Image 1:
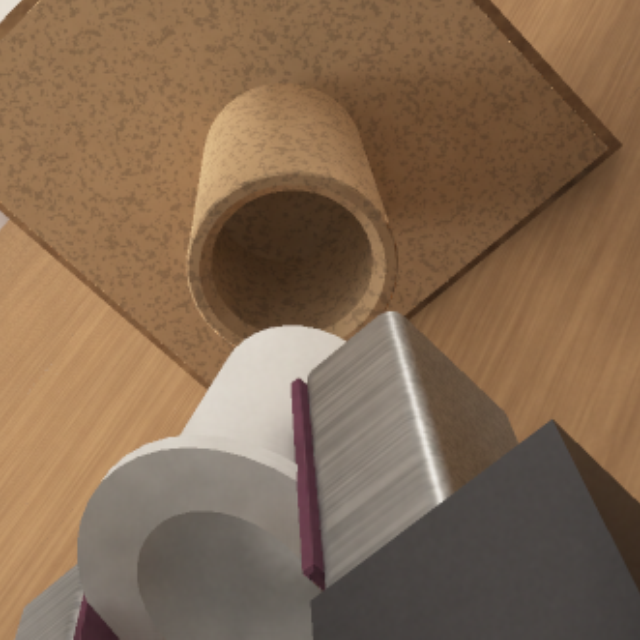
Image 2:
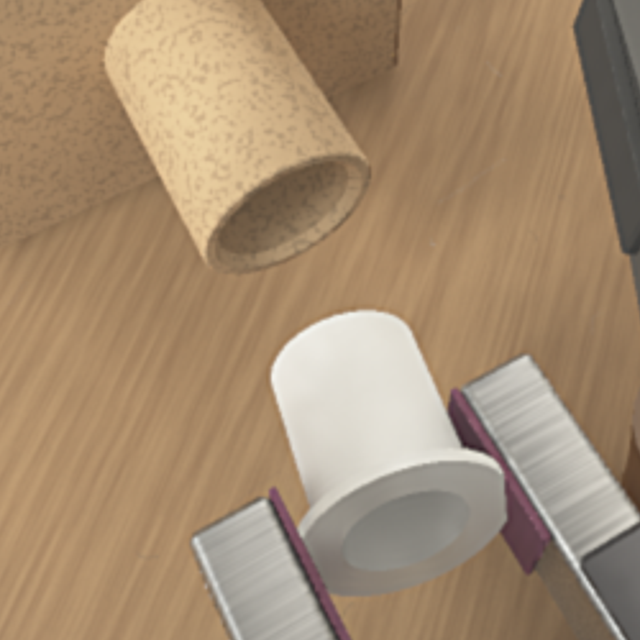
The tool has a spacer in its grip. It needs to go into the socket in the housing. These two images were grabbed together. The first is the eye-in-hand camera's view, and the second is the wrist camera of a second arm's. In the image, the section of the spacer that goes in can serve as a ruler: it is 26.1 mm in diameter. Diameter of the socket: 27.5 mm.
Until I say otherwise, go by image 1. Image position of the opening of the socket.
(292, 270)

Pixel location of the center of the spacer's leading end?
(306, 411)

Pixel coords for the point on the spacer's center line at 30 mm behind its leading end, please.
(235, 584)

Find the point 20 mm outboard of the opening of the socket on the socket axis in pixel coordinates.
(298, 341)

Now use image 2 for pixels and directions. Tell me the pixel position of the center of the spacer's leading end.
(343, 361)

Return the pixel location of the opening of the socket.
(289, 216)

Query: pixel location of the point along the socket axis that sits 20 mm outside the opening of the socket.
(342, 306)

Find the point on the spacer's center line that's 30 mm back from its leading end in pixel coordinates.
(401, 519)

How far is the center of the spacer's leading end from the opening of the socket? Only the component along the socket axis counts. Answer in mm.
27.0 mm

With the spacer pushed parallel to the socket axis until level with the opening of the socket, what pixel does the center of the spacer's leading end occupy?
(272, 238)

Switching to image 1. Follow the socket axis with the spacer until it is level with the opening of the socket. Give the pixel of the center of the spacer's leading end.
(297, 304)

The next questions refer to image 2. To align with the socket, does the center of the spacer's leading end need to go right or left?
right

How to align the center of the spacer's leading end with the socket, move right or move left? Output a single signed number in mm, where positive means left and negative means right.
-4.9

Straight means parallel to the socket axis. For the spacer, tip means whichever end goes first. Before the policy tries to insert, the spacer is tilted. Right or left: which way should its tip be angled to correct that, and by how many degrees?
Left, 8 degrees

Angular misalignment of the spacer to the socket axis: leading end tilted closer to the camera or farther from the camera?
farther

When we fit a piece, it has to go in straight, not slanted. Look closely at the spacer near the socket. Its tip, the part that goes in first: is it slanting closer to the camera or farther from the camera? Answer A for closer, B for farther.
B

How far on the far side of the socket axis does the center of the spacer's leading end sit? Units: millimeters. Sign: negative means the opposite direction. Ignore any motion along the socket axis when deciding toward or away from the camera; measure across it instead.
4.4

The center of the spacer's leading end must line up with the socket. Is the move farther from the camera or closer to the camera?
closer

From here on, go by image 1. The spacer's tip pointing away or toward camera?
away

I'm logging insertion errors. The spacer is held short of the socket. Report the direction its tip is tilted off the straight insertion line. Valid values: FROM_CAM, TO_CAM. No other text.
FROM_CAM
